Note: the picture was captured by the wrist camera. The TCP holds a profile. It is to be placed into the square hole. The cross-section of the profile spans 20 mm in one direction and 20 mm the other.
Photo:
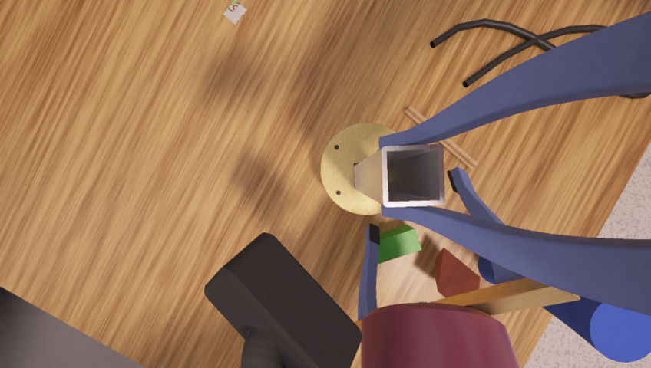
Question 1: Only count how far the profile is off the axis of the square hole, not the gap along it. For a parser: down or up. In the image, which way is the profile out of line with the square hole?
down

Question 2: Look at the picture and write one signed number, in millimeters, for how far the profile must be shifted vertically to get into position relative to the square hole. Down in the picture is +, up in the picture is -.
-2.1 mm

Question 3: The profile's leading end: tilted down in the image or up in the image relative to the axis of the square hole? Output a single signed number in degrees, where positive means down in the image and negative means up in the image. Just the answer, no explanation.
-1

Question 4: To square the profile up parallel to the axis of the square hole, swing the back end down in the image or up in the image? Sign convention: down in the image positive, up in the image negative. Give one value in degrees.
-1

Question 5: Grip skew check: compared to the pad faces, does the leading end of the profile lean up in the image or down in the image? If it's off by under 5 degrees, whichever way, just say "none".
none
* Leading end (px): (366, 177)
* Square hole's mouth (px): (366, 175)
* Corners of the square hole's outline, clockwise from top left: (353, 162), (378, 161), (379, 187), (354, 188)
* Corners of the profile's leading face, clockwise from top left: (353, 165), (379, 164), (379, 189), (354, 190)
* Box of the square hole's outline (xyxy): [353, 161, 379, 188]
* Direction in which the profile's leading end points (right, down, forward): [0.04, -0.02, 1.00]
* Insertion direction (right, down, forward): [0.04, -0.01, 1.00]
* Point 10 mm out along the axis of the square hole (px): (368, 174)

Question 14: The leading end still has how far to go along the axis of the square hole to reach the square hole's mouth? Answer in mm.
Unclear when looking along the axis: about 1 to 22 mm. A look from the side would settle it.
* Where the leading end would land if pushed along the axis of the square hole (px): (366, 177)
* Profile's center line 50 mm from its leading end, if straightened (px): (378, 176)
